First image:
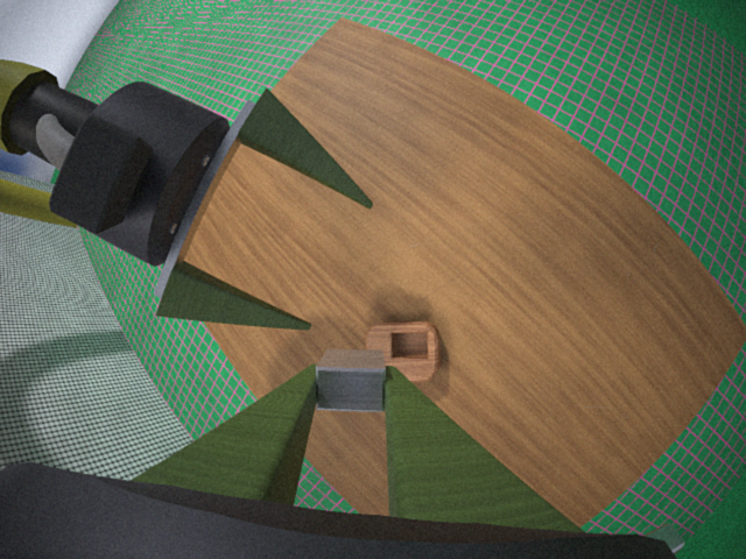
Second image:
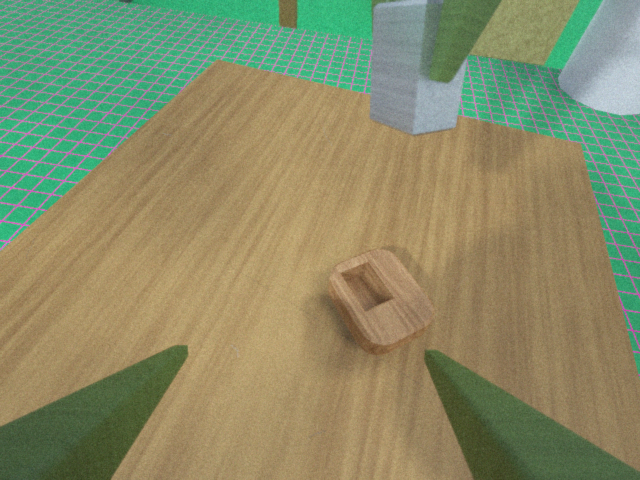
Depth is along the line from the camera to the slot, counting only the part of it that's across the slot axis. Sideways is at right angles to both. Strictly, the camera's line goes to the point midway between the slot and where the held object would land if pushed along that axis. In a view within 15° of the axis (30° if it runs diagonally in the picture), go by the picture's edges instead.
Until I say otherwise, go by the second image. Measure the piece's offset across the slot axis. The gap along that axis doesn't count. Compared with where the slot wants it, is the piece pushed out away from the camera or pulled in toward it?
Pulled in
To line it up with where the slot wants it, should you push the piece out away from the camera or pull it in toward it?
Push out
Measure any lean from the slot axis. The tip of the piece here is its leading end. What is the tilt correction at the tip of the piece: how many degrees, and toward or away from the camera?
17.1° away from the camera
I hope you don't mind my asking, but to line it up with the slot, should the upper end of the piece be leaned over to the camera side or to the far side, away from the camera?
Camera side
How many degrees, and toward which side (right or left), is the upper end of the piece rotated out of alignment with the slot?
11.3° to the left
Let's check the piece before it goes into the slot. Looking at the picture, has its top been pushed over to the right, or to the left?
Left
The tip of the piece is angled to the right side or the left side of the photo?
It is angled to the right side.
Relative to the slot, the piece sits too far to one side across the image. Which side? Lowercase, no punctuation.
left
